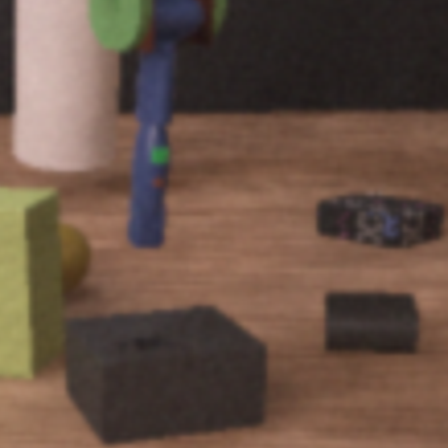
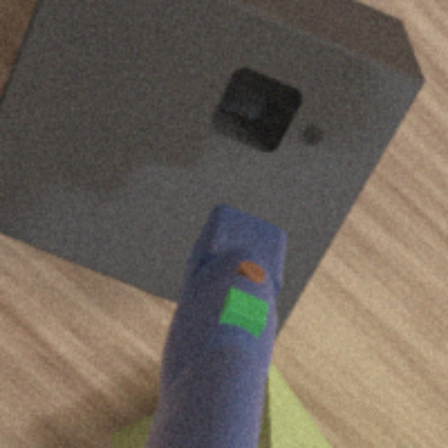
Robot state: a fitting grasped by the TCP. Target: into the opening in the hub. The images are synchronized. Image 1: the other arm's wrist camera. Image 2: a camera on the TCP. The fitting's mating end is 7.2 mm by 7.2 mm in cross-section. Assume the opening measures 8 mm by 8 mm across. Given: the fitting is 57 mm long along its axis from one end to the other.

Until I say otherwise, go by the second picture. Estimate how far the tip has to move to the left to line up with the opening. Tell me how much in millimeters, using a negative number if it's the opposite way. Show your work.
Tip at (238, 240), opening at (255, 110)
Gap along the axis ≈ 22.5 mm
Pushed straight in, it lands at (237, 143)
Its miss has a component of 19.4 px to the left
Scale that way ≈ 9.44 px/mm
Offset = 19.4 / 9.44 = 2.1 mm
Answer: -2.1
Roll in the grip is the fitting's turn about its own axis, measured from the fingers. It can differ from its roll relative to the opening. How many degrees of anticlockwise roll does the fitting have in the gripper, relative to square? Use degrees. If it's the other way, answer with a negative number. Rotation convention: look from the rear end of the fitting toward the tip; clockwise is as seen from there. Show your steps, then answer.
Across its tip, its midline runs from (210, 228) to (266, 252)
Square in the fingers, that would run from (207, 238) to (269, 242)
So it's rolled about 22° clockwise
Answer: -22
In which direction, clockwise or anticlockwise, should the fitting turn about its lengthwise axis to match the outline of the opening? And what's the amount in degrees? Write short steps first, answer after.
Across its tip, its midline runs from (210, 228) to (266, 252)
Matched to the opening, that would run from (210, 227) to (266, 252)
So it's rolled about 1° anticlockwise
Answer: 1° clockwise
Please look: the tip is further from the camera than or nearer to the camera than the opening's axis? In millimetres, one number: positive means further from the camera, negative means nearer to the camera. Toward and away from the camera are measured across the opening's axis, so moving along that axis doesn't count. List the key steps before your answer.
The second picture: tip at (238, 240), opening at (255, 110)
The first picture: tip at (145, 246), opening at (150, 342)
Let g be the gap along the axis, d the offset away from the second picture's camera, and s the offset to the right in the second picture
s ≈ -2.1 mm
In the second picture it looks 11.7 mm out along the axis: 0.37 g + 0.93 d + 0.02 s = 11.7
In the first picture it looks 22.6 mm out along the axis: 0.95 g + 0.23 d - 0.22 s = 22.6
Solving: g = 22.4 mm, d = 3.7 mm
Answer: +3.7
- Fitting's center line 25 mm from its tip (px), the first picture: (152, 137)
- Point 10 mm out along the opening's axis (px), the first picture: (150, 302)
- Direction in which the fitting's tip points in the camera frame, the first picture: [-0.05, 0.95, 0.31]
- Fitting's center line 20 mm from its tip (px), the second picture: (216, 357)
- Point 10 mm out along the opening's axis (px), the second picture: (257, 148)
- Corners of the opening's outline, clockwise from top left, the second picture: (237, 63), (307, 92), (273, 156), (205, 128)
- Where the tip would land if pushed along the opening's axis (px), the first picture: (145, 337)
